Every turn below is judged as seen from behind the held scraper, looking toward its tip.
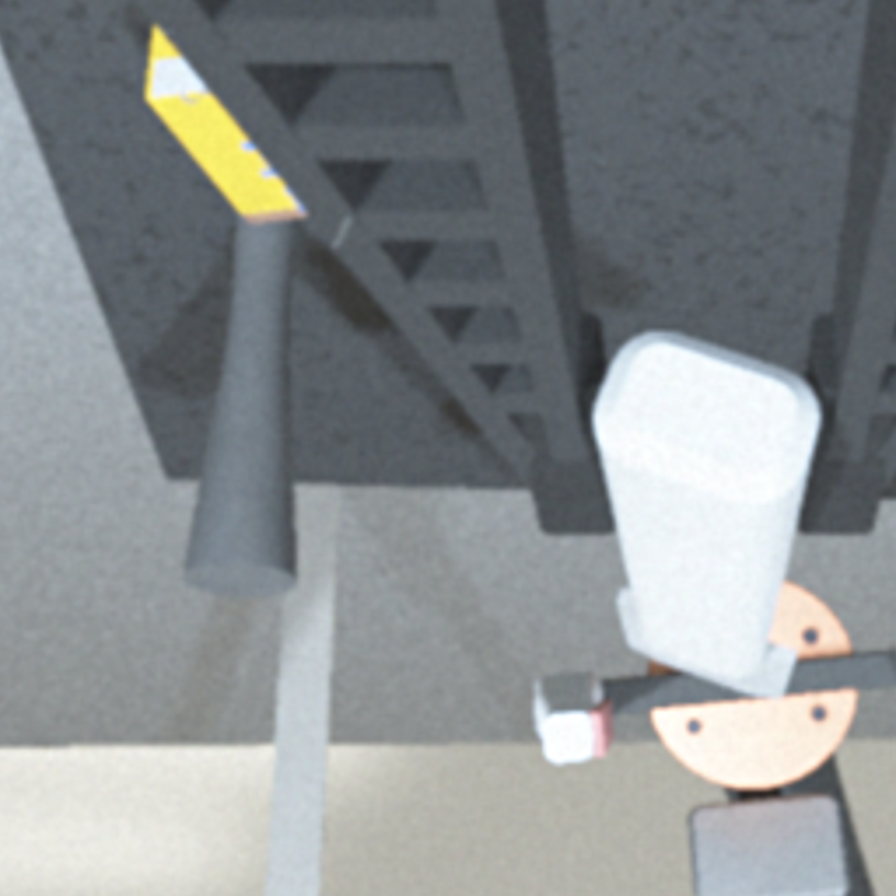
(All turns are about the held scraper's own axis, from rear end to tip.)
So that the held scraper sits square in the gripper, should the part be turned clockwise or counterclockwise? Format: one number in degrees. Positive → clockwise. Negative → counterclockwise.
-20
